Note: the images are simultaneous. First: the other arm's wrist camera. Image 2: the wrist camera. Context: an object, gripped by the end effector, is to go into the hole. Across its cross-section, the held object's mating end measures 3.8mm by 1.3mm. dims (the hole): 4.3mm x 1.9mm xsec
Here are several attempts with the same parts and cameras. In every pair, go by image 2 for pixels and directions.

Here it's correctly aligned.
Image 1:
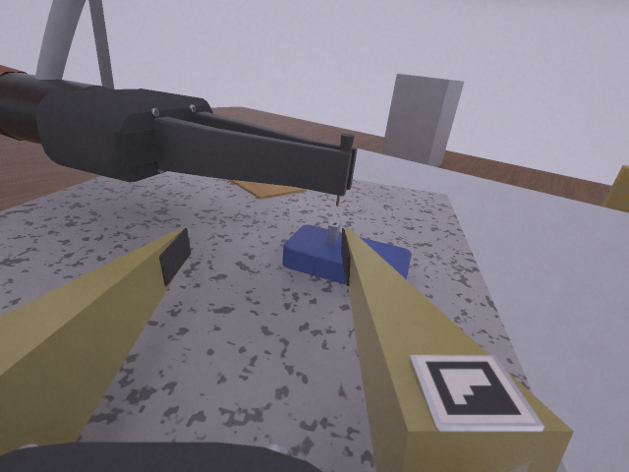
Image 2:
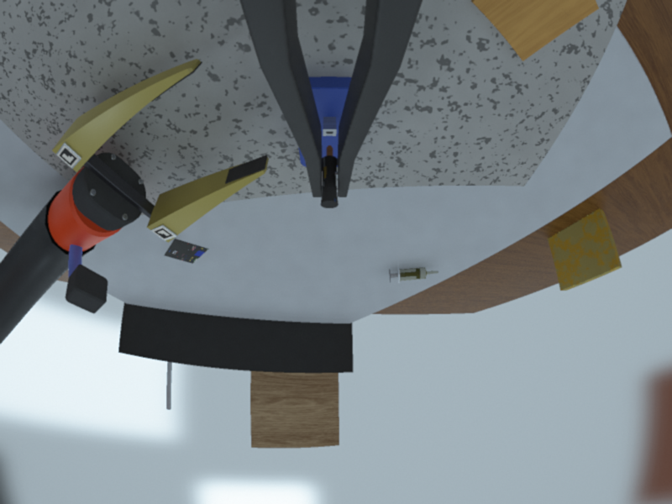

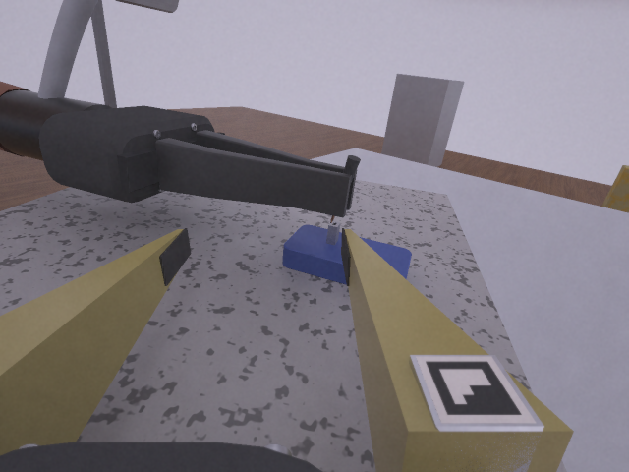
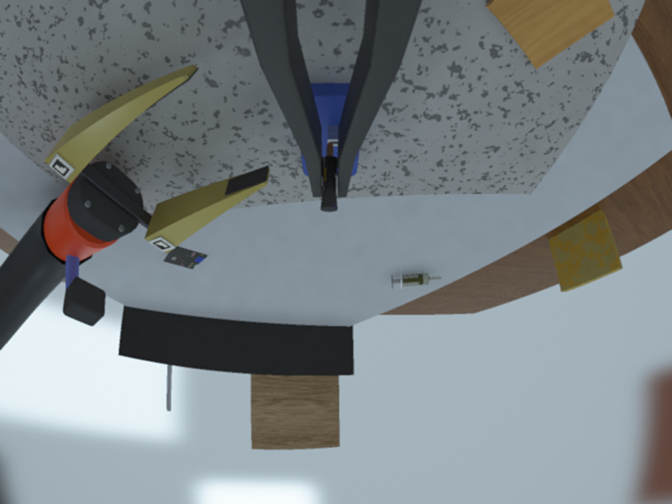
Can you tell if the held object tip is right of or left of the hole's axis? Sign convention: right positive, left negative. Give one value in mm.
-2.5
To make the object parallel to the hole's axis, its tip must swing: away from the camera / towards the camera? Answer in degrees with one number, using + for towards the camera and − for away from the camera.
-11
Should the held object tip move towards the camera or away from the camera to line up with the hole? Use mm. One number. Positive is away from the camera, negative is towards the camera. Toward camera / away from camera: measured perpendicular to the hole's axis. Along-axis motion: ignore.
1.6
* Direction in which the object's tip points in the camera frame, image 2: [0.00, -0.98, 0.20]

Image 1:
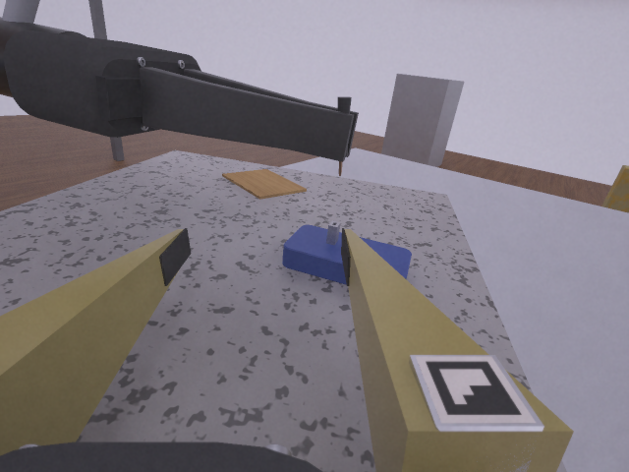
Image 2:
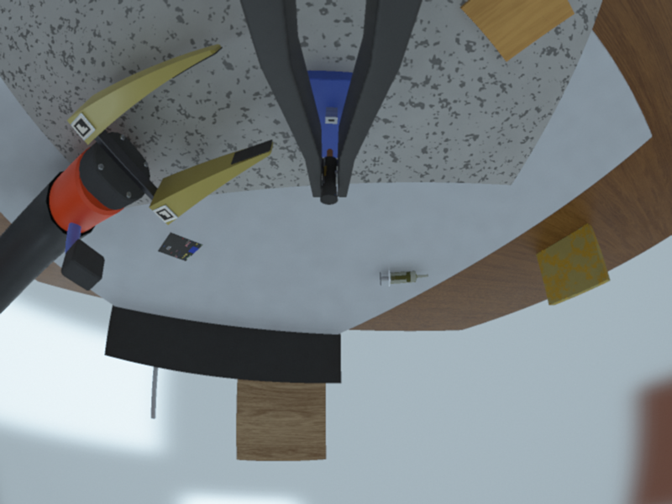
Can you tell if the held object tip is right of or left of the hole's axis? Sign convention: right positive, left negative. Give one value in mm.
-0.7
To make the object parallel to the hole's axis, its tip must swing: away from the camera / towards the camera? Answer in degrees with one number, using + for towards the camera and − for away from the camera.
5
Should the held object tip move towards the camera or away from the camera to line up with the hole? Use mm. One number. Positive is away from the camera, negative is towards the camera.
0.8
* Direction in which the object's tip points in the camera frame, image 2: [0.00, -0.86, 0.52]

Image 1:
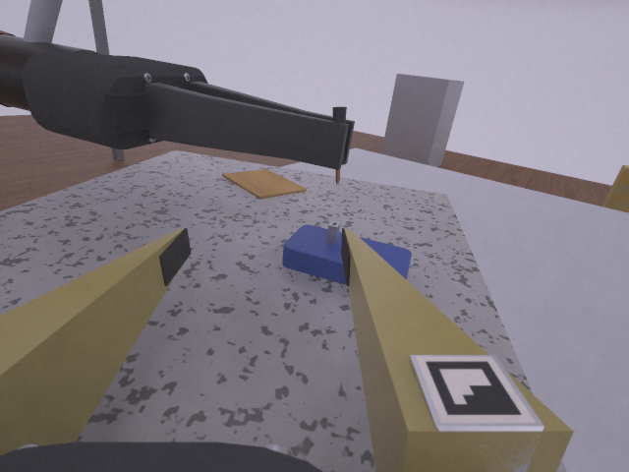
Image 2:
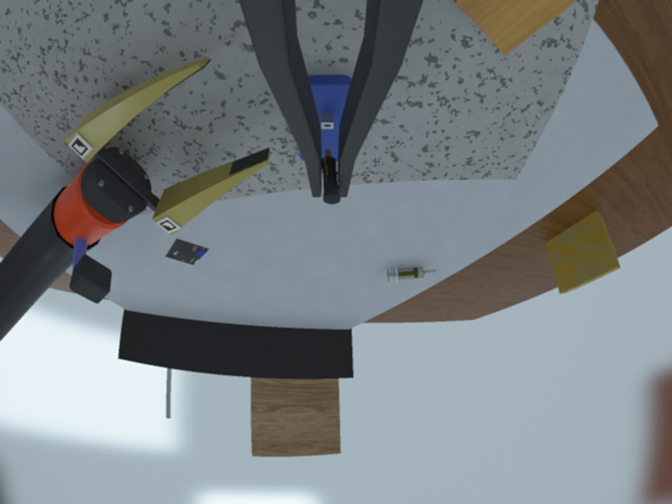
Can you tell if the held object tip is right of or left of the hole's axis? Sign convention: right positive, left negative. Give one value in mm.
0.2
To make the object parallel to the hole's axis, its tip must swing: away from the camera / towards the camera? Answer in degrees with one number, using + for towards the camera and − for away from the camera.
7
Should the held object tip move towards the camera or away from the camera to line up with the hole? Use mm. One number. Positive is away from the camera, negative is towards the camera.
1.8
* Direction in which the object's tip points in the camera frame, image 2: [-0.07, -0.85, 0.53]
